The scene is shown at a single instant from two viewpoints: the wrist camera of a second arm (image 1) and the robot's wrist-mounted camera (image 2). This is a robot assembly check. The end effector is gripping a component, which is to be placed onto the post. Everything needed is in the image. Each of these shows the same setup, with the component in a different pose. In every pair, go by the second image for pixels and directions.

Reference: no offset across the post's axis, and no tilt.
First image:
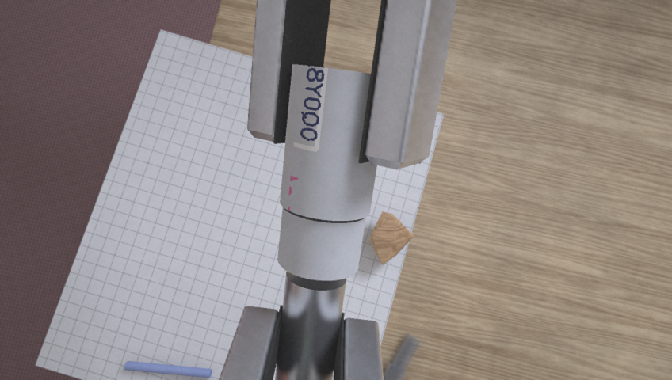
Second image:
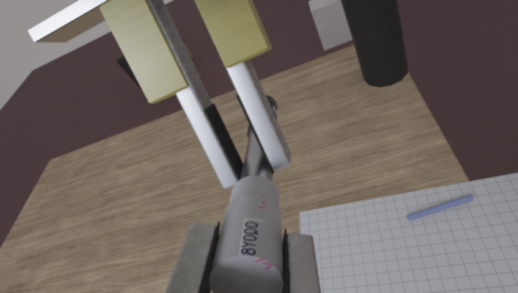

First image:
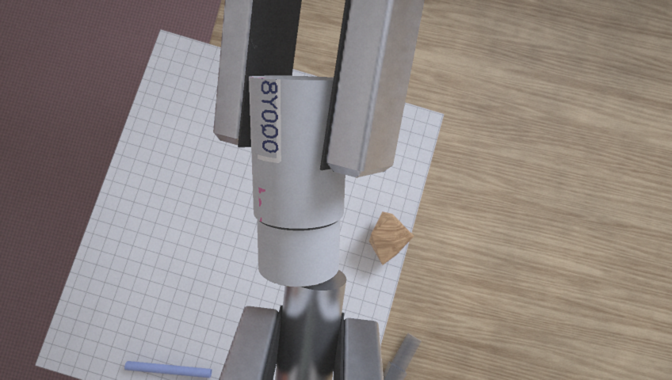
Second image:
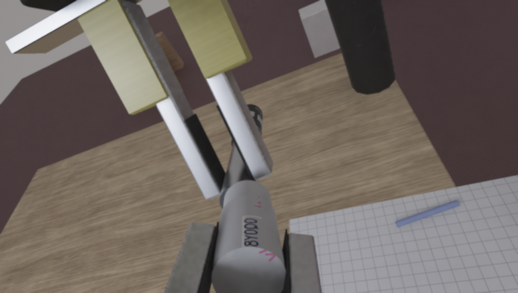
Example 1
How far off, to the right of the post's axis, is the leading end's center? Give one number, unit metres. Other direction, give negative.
+0.0045
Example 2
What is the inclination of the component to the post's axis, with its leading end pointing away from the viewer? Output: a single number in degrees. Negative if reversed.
+5

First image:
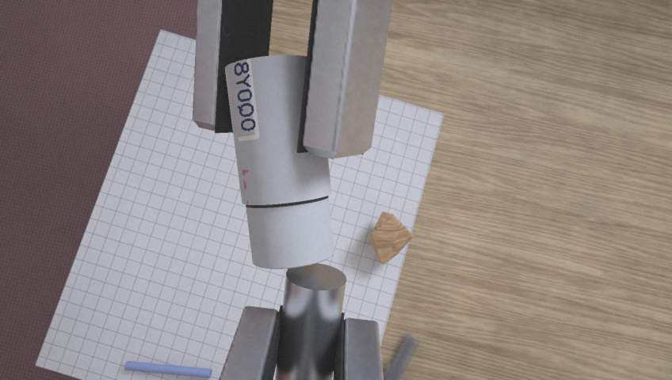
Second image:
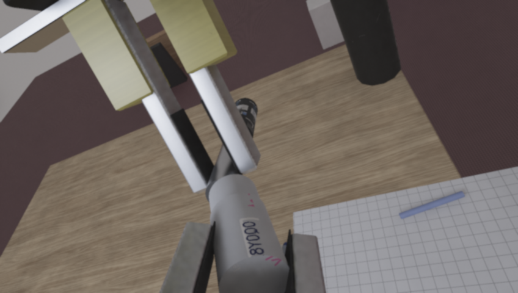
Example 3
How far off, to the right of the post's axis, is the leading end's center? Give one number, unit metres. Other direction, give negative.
+0.0043

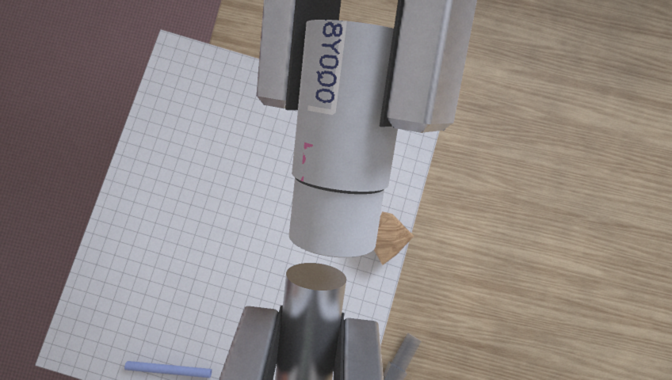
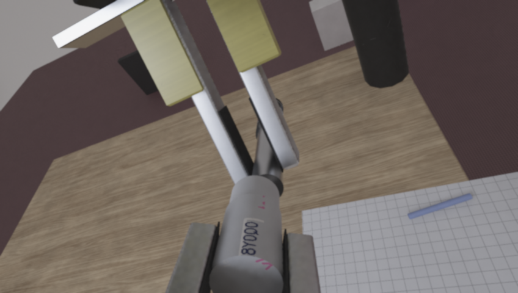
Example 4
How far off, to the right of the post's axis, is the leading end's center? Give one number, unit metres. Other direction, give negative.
-0.0048
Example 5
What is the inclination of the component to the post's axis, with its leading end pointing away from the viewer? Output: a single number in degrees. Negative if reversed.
0
